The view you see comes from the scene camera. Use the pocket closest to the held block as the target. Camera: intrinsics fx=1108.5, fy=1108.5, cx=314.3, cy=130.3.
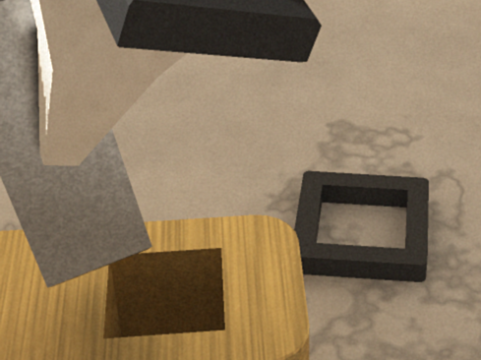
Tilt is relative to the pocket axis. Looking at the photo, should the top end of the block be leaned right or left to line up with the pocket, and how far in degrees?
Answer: Right, 9°

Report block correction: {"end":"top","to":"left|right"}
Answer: {"end":"top","to":"right"}

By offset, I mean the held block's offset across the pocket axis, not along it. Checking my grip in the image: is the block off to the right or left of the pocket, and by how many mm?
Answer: Left, 11.7 mm

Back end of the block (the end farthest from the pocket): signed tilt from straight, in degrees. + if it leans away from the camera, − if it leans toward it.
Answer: 5°

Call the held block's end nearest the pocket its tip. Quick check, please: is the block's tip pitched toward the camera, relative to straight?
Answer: Yes

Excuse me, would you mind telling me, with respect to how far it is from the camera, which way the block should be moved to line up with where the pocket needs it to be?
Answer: Nearer the camera

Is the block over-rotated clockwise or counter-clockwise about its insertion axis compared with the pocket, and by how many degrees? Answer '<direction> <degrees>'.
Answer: counter-clockwise 17
